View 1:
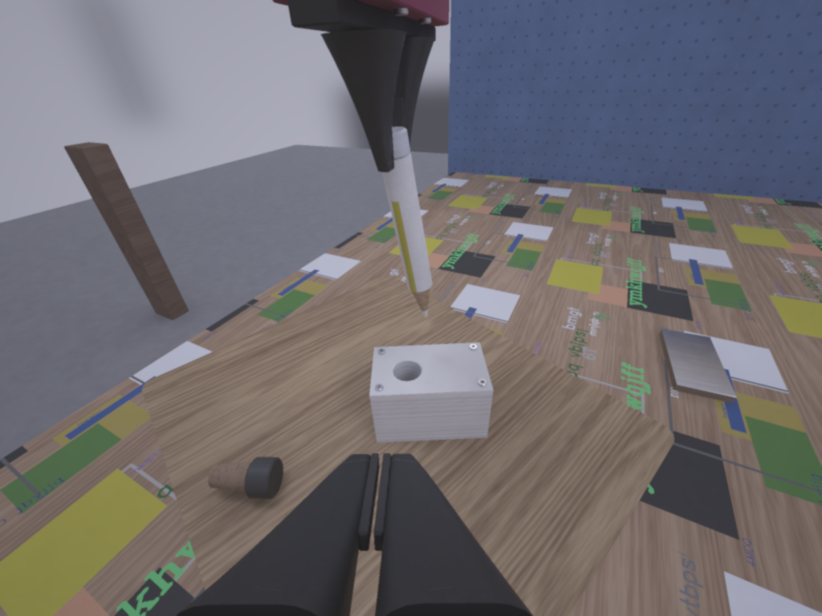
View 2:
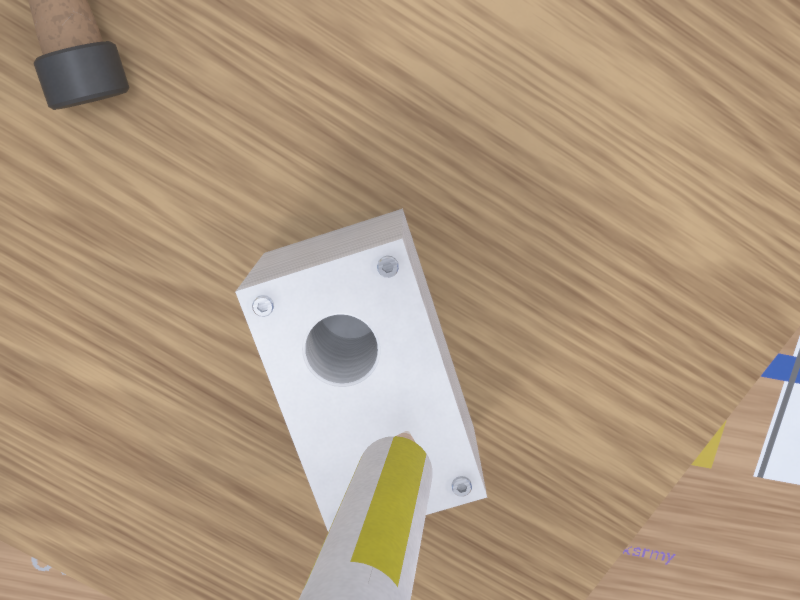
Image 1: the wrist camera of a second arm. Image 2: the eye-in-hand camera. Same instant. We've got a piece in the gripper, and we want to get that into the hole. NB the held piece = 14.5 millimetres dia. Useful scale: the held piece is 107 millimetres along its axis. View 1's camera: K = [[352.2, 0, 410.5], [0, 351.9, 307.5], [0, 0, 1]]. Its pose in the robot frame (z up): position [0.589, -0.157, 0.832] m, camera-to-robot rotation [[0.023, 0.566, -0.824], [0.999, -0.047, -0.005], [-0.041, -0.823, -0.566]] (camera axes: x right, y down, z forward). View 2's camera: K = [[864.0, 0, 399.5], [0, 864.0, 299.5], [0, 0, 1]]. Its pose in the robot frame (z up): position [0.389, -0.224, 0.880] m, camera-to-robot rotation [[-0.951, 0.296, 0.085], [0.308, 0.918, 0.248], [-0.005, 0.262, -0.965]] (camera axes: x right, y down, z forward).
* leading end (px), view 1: (425, 316)
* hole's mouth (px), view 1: (407, 369)
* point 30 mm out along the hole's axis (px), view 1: (404, 333)
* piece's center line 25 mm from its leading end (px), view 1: (419, 283)
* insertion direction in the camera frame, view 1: [0.04, 0.82, 0.57]
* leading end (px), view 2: (406, 433)
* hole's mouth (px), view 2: (341, 350)
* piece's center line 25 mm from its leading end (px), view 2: (394, 473)
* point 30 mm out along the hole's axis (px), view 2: (331, 393)
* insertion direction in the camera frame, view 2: [0.00, -0.26, 0.96]
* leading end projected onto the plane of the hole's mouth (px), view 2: (406, 382)
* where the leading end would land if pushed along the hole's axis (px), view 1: (426, 355)
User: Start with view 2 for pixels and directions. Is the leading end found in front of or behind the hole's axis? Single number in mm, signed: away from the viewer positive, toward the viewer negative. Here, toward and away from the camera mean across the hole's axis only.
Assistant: 7.0
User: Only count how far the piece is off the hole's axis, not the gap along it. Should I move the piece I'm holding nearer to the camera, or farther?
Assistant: I should move it nearer.
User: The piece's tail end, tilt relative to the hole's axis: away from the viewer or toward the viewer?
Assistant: toward
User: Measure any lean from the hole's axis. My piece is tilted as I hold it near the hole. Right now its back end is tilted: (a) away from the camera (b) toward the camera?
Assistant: b
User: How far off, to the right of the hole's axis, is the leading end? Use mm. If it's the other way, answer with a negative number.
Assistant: 17.4
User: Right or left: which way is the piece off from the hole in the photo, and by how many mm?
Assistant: Right, 17.4 mm
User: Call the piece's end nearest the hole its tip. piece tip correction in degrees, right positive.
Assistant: -6
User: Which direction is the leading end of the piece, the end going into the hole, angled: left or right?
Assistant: right
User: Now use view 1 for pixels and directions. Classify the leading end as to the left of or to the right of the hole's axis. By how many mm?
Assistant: right, 13.3 mm
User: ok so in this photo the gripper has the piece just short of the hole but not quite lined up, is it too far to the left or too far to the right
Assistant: too far to the right
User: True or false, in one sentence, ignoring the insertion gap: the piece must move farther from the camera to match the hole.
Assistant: False, it must not move farther from the camera.
